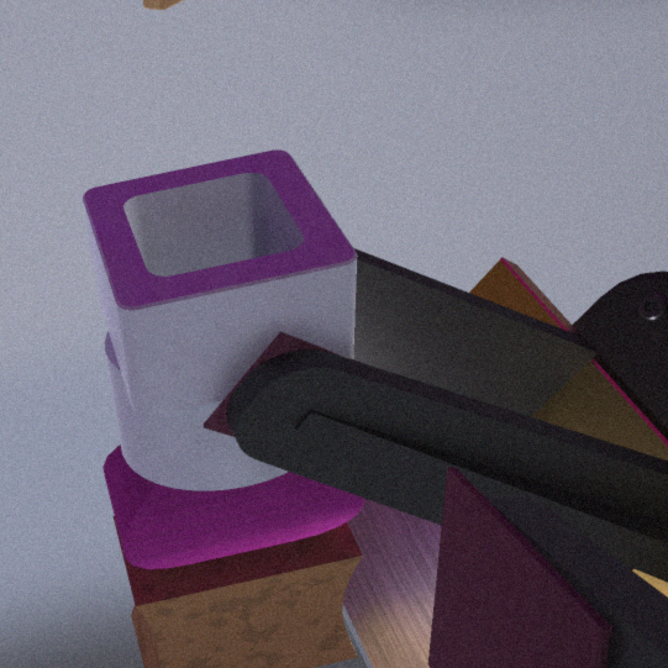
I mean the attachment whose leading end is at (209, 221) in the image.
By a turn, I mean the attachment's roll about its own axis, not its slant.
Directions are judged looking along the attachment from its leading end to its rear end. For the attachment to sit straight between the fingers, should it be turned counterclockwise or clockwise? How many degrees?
counterclockwise, 4°
